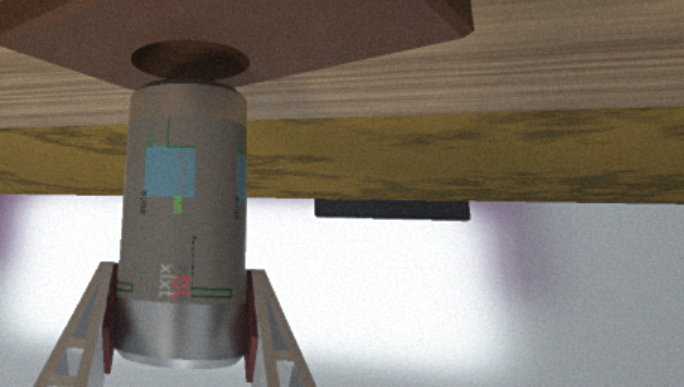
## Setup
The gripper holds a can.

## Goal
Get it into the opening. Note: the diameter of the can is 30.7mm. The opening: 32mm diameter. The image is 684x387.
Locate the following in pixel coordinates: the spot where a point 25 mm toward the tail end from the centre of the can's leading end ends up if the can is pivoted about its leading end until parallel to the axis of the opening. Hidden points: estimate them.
[185, 189]

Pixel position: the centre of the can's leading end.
[188, 94]

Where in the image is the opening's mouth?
[189, 62]

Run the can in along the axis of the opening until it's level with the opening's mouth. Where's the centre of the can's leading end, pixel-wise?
[189, 63]

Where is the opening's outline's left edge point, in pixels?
[130, 60]

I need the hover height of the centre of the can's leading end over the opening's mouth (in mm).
8.8

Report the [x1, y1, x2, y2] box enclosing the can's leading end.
[138, 78, 239, 108]

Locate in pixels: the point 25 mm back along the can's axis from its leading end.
[185, 189]

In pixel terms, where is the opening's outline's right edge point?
[249, 64]

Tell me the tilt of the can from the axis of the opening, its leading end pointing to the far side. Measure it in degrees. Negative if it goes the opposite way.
0.2
